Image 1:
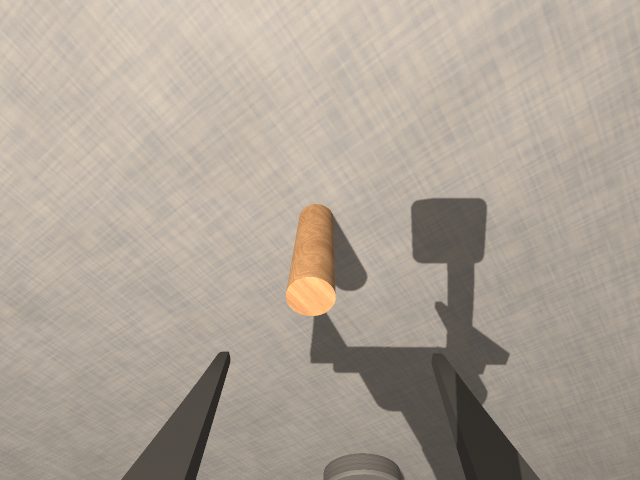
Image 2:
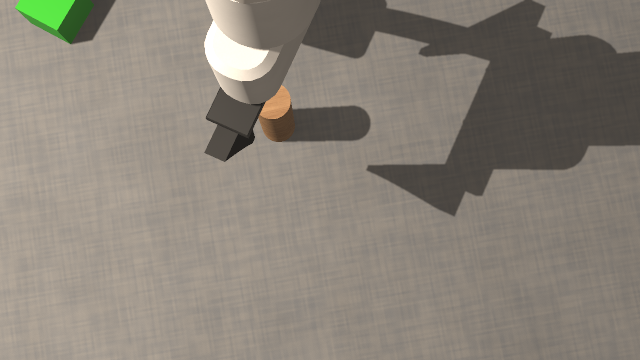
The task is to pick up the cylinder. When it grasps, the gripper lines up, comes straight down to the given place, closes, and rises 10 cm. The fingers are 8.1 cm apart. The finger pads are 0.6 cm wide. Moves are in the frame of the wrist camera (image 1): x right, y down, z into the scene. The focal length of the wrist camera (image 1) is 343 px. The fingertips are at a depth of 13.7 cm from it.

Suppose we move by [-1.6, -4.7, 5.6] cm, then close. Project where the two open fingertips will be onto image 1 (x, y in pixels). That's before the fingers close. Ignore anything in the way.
[227, 239] and [370, 238]

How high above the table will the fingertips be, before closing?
4.5 cm

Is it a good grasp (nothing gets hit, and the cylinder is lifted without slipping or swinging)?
No

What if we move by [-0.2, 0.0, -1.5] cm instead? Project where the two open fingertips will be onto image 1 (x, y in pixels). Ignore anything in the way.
[212, 369] and [439, 372]
